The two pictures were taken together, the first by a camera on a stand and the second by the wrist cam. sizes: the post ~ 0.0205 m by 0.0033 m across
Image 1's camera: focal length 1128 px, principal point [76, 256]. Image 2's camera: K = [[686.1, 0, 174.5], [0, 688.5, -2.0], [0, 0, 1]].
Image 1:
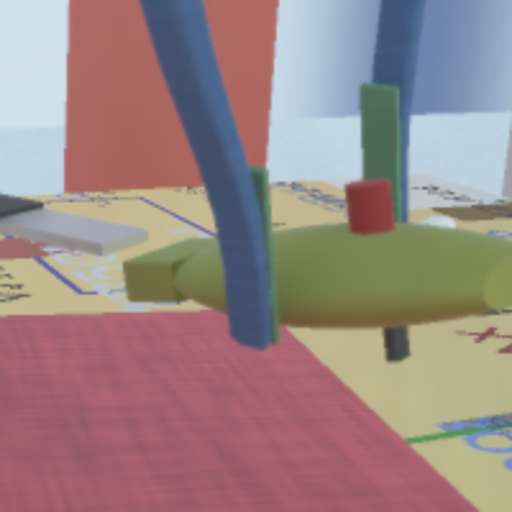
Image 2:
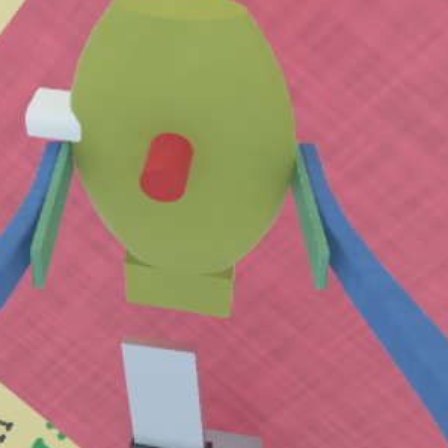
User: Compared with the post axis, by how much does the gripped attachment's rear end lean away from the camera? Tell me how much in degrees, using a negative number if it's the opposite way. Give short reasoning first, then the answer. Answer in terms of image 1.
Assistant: If it were straight, the gripped attachment would be seen about 59° from end-on
It's seen about 49° from end-on
Its rear end leans 59 - 49 = 10° toward the camera, so its leading end points away from the camera
So: -10

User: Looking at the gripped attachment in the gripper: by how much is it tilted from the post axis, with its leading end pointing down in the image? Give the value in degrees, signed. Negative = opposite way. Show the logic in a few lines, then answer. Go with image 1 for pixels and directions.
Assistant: Leading end at [160, 268]
50 mm back along its center line: [335, 273]
If it were straight, that would be at [349, 311]
The difference has a component of 34.0 px up in the image
At about 4.57 px/mm, that's 34.0 / 4.57 = 7.4 mm
Its rear end leans asin(7.4 / 50) = 9° that way, so its leading end points down in the image
So: 9

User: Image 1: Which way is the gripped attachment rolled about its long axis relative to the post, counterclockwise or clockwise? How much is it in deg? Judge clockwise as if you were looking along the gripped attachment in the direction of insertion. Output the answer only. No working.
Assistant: 3 deg counterclockwise

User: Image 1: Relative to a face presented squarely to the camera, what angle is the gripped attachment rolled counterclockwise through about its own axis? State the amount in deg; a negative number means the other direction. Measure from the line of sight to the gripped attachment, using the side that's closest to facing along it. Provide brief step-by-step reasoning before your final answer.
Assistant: Across its leading end, its midline runs from [157, 248] to [163, 287]
Square to the camera, that would run from [161, 248] to [160, 288]
So it's rolled about 15° counterclockwise
So: 15

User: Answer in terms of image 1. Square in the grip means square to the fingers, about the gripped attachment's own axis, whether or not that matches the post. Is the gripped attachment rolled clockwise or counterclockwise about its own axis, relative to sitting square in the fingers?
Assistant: clockwise

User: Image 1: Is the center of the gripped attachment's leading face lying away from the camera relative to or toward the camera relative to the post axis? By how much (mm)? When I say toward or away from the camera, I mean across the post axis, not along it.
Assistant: 5.6 mm toward

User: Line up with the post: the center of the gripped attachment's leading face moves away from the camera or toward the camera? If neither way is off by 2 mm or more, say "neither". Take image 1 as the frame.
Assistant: away

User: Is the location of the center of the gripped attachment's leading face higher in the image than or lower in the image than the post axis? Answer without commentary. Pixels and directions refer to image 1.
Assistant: lower

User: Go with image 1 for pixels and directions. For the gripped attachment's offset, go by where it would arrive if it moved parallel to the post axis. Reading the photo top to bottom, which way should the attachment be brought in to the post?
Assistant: Toward the top
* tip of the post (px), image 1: [125, 242]
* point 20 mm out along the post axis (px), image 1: [191, 257]
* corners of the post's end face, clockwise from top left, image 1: [102, 244], [148, 229], [147, 241], [102, 256]
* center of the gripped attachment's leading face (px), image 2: [180, 293]
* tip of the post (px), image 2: [159, 343]
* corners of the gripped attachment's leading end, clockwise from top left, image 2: [134, 269], [234, 285], [229, 319], [125, 302]
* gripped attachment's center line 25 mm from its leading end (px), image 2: [180, 229]
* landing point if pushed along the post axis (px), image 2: [185, 339]
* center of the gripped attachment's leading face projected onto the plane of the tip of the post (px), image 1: [110, 257]
